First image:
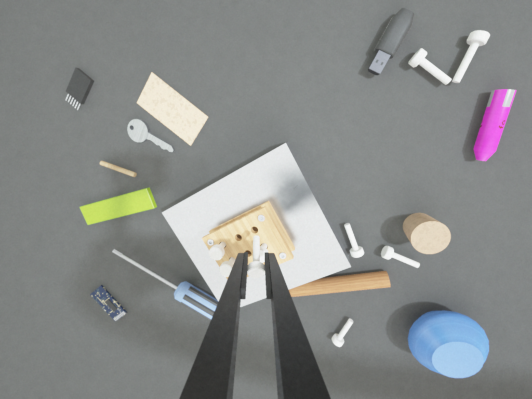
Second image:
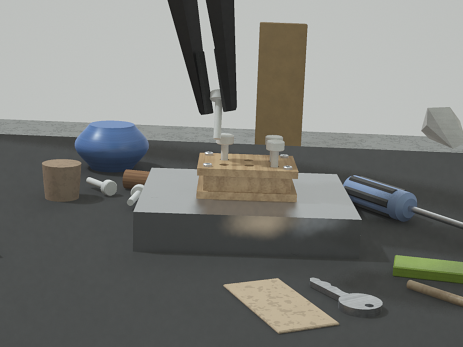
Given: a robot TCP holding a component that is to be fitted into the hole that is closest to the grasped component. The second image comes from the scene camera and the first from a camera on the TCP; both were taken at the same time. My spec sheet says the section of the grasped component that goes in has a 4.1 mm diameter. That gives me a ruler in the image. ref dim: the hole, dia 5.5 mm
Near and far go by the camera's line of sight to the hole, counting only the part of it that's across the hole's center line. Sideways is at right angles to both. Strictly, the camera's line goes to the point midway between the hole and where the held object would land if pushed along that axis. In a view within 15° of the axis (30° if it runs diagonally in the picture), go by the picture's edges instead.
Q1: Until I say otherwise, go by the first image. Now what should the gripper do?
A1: Tilt the component's tail end 20 degrees left and 15 degrees closer to the camera, pivoting on its tip. Shift the component 0.36 cm left and 0.30 cm farther from the camera. Then push it straight in.
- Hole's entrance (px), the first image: (254,230)
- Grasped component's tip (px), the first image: (256,237)
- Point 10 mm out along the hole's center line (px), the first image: (251,235)
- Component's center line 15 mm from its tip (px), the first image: (256,256)
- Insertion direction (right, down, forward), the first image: [0.19, -0.27, 0.94]
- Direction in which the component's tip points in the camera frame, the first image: [-0.02, -0.62, 0.79]
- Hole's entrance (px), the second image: (224,164)
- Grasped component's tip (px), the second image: (217,138)
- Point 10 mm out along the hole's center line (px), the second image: (224,147)
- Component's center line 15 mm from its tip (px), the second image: (218,112)
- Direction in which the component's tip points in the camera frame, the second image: [-0.05, 0.98, -0.21]
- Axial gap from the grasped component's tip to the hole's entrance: 1.42 cm
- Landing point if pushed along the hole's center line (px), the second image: (216,163)
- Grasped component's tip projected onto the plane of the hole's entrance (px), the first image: (260,229)
